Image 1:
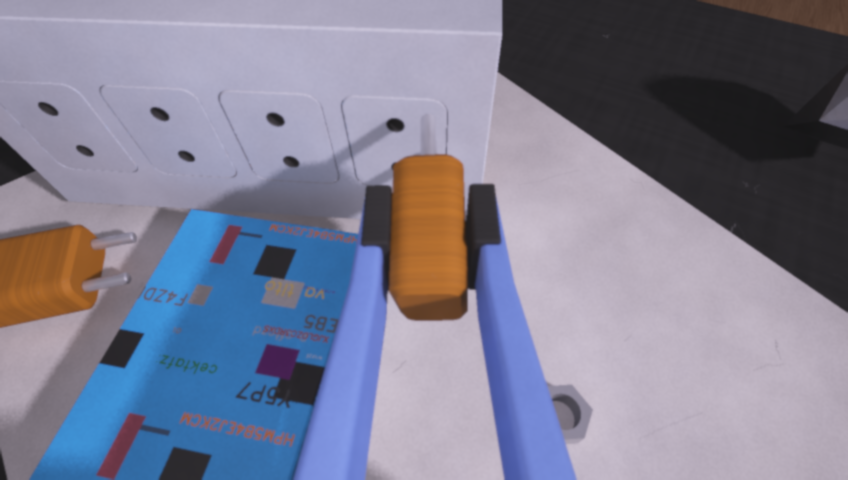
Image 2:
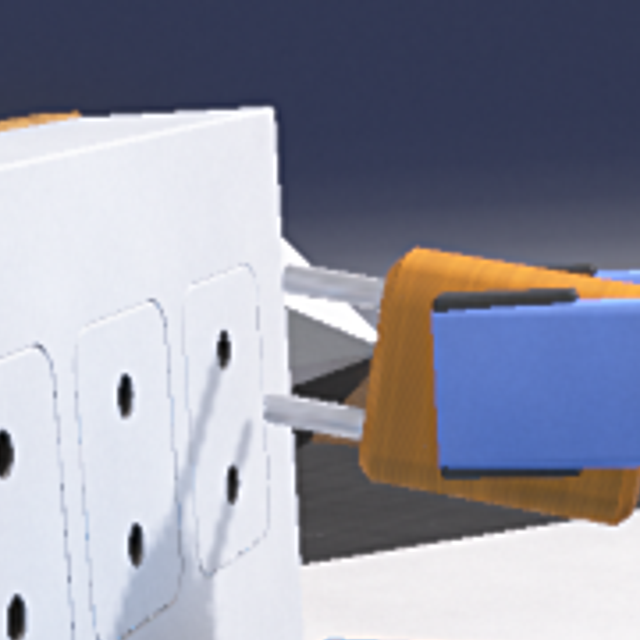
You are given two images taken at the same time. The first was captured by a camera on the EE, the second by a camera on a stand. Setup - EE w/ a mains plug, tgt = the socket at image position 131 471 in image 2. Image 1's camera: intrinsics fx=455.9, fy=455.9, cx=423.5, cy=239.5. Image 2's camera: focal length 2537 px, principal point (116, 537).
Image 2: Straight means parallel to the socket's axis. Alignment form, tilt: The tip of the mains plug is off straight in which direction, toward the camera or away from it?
The tip is off straight by 6.7° toward the camera.
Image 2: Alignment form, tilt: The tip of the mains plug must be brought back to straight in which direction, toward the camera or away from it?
The tip must be brought back 6.7° away from the camera.
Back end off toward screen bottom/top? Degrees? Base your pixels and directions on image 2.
Toward screen bottom, 10.8°
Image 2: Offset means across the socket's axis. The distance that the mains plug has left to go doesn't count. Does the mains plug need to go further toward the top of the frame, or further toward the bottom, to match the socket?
Further toward the bottom
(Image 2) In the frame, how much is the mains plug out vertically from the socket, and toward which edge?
16.9 mm, toward the top edge
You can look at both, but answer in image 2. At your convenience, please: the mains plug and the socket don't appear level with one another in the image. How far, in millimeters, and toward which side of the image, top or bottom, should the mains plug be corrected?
Toward the bottom, 16.9 mm
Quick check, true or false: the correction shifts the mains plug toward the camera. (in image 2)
True
